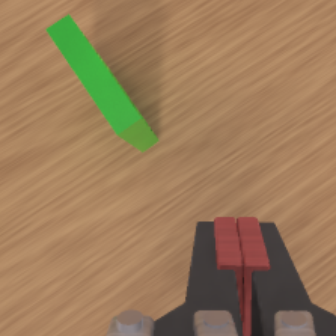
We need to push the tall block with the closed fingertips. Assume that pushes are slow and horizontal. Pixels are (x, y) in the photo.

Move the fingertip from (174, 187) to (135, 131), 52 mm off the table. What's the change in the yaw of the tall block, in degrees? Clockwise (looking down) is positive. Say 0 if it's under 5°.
0

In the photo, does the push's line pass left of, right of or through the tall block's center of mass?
Through it

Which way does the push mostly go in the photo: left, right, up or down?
up
